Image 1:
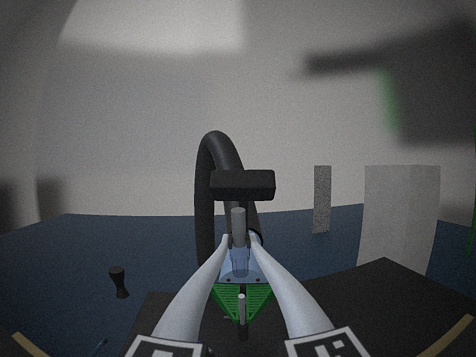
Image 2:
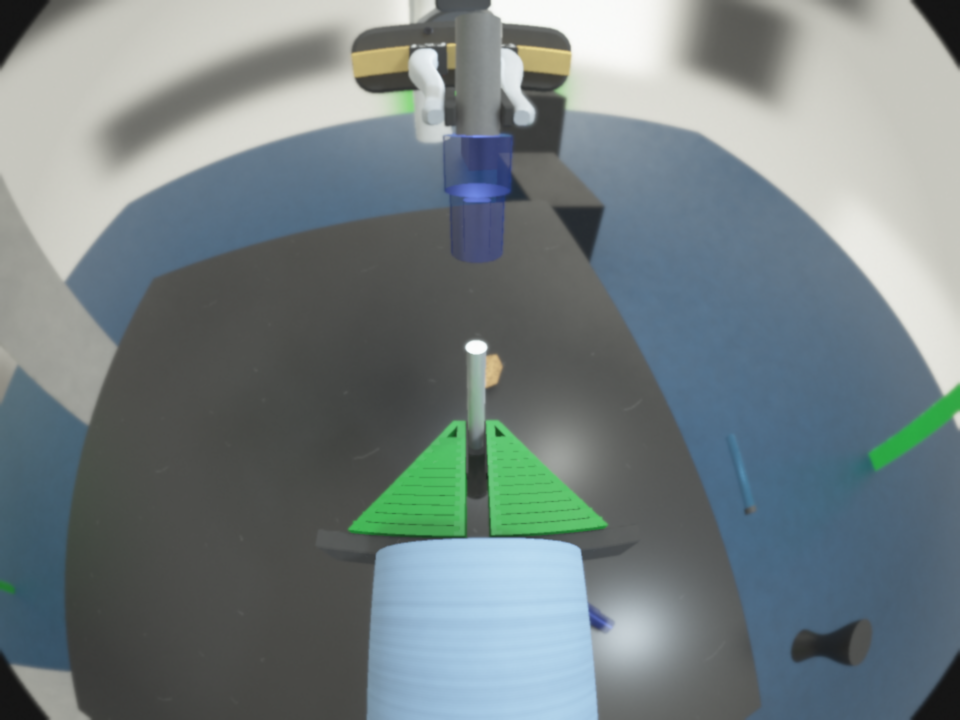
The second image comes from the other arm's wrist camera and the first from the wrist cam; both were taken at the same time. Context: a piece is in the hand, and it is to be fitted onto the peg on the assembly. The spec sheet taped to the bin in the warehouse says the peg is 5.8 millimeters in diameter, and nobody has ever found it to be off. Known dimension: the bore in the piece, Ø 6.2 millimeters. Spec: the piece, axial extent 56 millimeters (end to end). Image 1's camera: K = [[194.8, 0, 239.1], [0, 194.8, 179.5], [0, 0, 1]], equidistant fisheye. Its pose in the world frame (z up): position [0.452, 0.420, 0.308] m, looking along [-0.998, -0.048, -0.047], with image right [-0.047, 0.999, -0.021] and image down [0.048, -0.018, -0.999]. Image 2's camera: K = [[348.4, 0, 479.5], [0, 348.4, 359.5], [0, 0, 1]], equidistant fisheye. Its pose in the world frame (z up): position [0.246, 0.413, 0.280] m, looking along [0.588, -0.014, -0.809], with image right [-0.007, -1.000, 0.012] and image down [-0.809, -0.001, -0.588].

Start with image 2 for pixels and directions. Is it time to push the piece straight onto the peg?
Yes. It's lined up and straight, so guide it straight on.
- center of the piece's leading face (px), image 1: (240, 273)
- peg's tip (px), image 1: (241, 296)
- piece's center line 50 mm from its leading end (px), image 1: (238, 217)
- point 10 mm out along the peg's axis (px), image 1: (241, 288)
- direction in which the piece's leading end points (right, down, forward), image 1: [0.03, 0.96, 0.28]
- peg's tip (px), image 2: (476, 347)
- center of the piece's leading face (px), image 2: (476, 253)
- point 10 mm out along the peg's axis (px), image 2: (476, 318)
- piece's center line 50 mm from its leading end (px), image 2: (478, 42)
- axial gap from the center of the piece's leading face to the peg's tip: 29.3 mm
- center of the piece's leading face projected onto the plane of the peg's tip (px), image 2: (476, 347)
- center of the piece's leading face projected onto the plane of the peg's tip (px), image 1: (241, 296)
